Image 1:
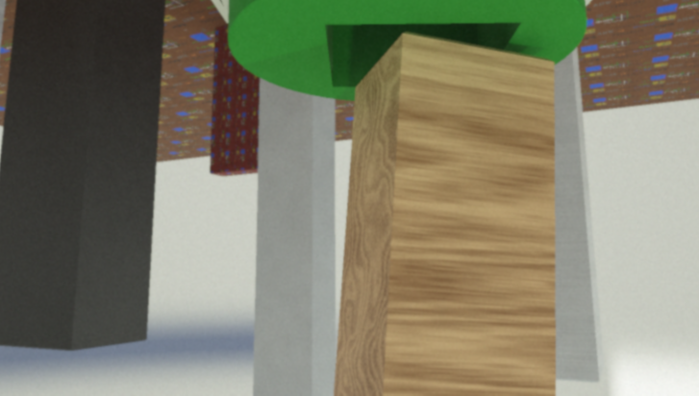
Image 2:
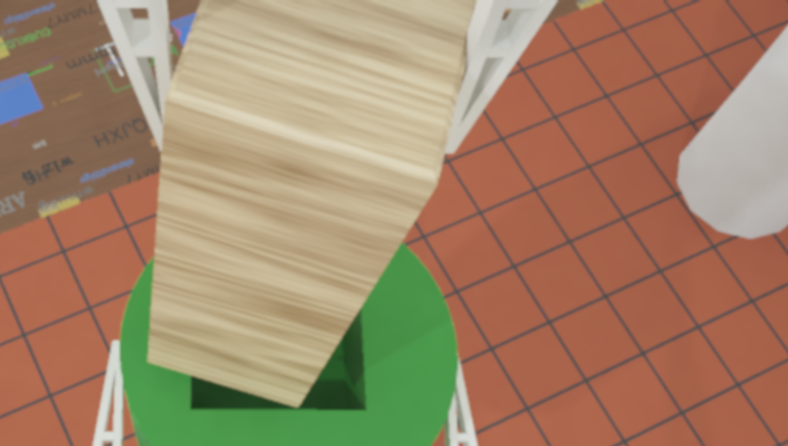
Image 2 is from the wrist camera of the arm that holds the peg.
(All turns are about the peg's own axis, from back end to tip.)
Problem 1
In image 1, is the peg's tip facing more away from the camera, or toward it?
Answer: away

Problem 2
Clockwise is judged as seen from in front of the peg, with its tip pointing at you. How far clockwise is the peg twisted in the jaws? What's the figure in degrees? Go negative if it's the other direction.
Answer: -16.0

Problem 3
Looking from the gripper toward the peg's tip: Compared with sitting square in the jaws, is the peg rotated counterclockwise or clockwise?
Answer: clockwise
